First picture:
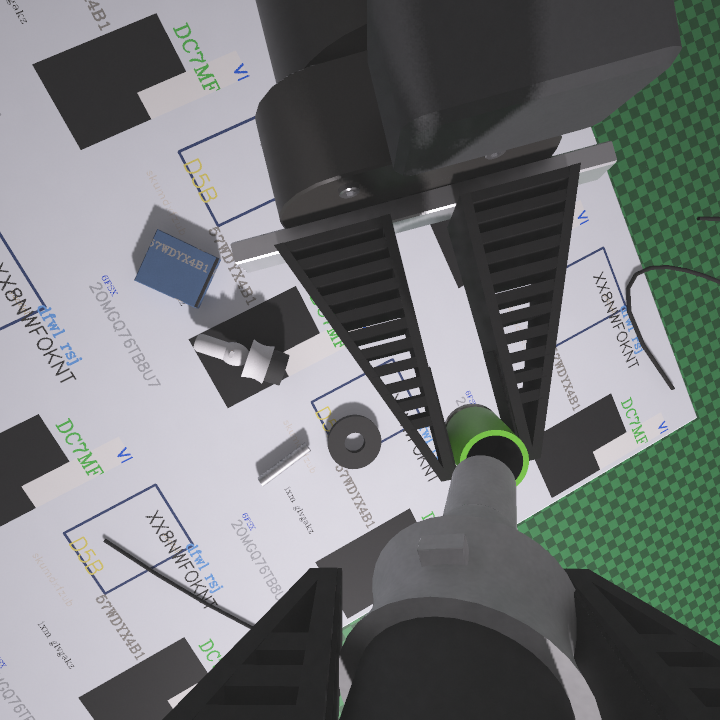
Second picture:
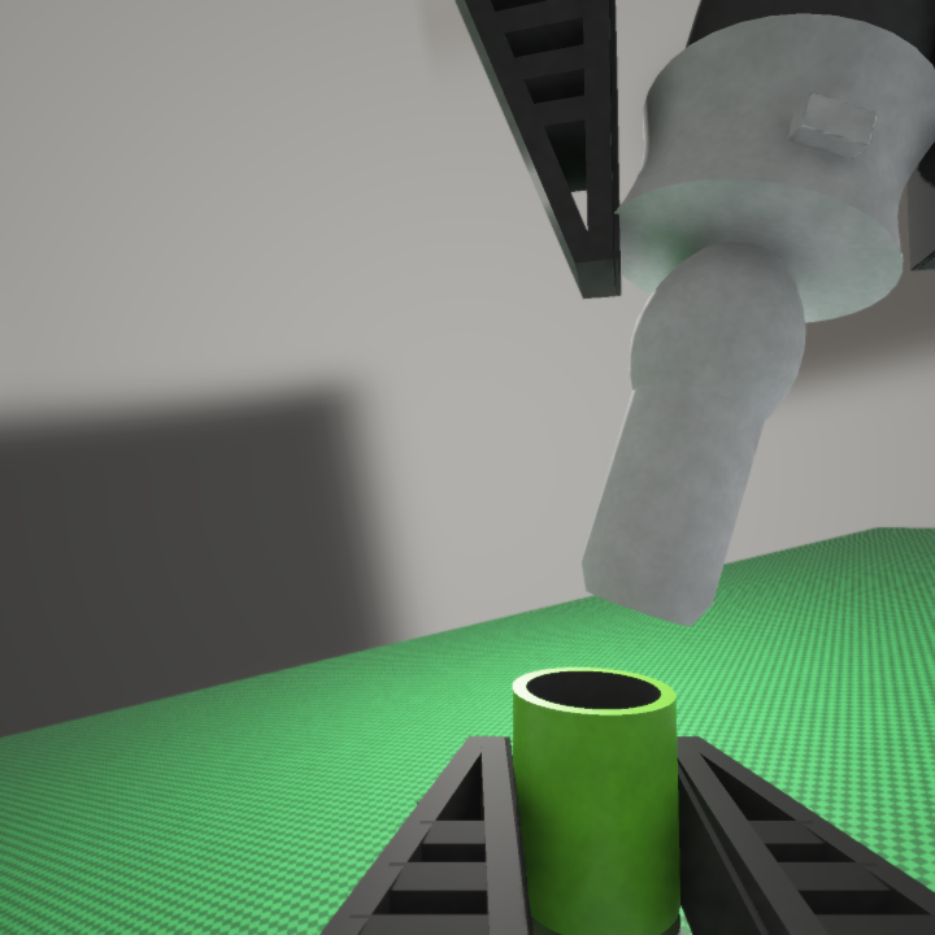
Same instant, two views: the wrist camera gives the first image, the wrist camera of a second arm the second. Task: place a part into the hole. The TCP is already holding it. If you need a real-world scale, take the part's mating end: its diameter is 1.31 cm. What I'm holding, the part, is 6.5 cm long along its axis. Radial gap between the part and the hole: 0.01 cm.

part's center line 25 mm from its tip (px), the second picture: [706, 373]
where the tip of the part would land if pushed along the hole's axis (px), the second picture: [638, 691]
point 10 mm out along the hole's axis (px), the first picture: [507, 481]
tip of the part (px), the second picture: [636, 607]
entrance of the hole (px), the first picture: [494, 463]
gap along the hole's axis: 0.0082 m
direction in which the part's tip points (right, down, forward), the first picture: [0.29, -0.25, 0.92]
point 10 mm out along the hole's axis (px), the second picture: [590, 587]
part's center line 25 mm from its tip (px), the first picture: [476, 551]
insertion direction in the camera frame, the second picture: [0.00, 1.00, -0.07]
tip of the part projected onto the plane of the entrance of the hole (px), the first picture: [474, 463]
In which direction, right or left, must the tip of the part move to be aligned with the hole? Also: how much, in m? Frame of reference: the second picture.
0.0045 m left
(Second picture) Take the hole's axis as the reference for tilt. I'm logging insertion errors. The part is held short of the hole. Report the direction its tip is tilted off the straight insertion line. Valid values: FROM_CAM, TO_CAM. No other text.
TO_CAM
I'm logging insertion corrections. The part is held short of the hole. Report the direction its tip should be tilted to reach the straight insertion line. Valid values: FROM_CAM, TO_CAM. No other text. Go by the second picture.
FROM_CAM
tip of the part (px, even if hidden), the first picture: [483, 478]
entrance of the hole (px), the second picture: [592, 688]
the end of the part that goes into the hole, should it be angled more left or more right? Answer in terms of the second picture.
right
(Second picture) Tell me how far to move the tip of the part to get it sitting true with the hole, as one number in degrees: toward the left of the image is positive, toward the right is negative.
-17.2°
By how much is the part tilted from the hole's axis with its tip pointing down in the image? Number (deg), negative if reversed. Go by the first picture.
-5.0
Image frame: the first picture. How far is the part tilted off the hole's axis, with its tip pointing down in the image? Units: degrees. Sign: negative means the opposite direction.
-5.0
